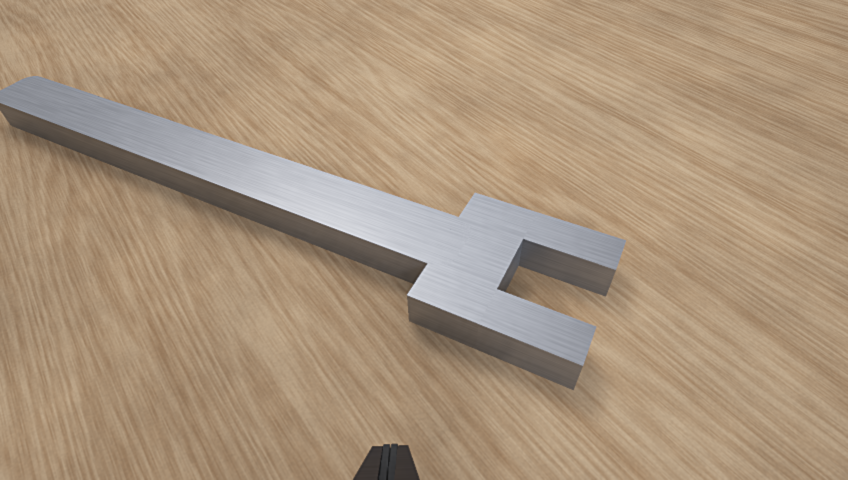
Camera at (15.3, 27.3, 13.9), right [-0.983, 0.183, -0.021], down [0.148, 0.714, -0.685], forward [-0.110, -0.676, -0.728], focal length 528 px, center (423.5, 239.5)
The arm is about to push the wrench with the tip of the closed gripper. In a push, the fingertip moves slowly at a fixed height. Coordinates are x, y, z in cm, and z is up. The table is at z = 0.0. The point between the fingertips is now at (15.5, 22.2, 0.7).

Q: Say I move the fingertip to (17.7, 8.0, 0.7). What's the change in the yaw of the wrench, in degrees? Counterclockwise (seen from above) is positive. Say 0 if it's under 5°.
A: 15

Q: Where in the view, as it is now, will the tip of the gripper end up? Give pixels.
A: (291, 135)

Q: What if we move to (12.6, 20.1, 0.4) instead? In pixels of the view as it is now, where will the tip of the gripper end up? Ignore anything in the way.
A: (482, 371)

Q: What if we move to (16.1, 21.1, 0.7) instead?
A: (362, 421)

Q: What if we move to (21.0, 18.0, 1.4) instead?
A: (172, 338)
